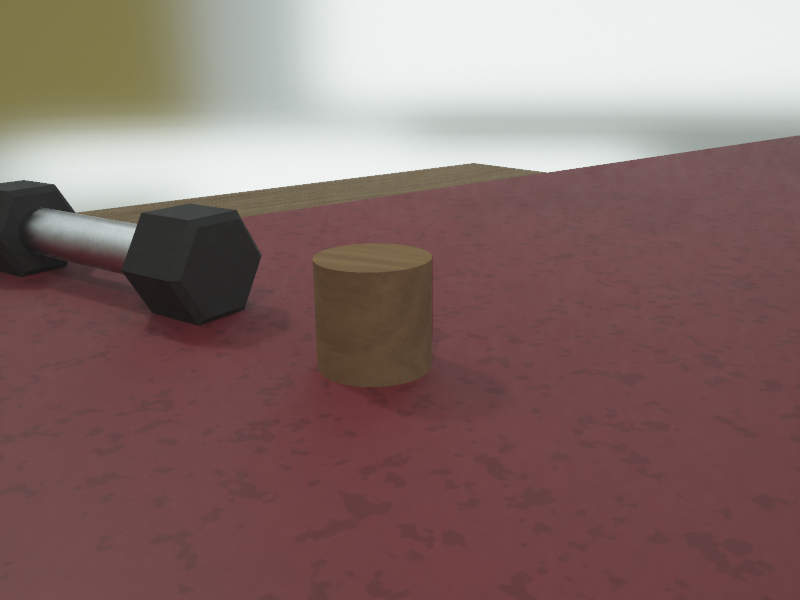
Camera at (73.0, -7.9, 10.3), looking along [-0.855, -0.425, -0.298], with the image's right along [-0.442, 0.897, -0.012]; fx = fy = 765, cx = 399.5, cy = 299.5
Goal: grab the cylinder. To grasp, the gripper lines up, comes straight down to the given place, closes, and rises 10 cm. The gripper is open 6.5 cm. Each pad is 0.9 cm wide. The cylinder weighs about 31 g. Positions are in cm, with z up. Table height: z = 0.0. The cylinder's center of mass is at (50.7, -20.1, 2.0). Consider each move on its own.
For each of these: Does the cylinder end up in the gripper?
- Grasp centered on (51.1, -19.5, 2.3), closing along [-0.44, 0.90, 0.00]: Yes.
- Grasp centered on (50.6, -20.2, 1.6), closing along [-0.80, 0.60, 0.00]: Yes.
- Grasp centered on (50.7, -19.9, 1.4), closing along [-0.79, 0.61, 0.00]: Yes.
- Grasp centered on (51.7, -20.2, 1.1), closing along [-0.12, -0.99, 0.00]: Yes.
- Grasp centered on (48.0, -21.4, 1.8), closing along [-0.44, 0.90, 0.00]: No.
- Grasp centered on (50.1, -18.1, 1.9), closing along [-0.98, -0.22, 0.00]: No.
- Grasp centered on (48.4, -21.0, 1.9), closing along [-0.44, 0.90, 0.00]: No.
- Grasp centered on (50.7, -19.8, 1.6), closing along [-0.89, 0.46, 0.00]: Yes.
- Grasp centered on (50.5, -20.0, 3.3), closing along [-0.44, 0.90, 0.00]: Yes.
